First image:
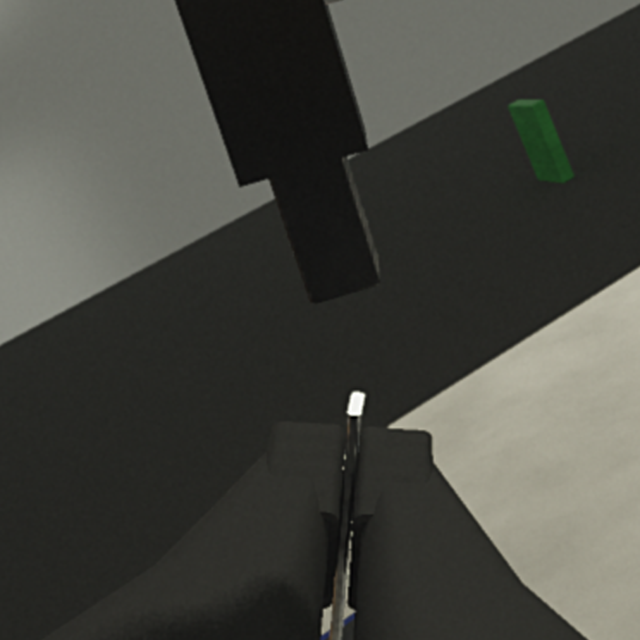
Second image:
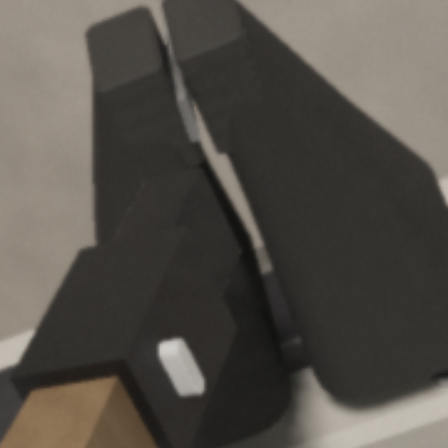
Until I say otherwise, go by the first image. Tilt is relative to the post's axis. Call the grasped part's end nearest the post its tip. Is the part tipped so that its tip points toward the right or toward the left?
Its tip points toward the right.
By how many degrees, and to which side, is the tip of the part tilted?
22° to the right
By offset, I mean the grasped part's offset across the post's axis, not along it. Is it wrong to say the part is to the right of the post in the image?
Yes
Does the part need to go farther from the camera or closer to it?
Farther from the camera, by 3 mm.
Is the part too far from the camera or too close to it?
Too close to the camera, by 3 mm.
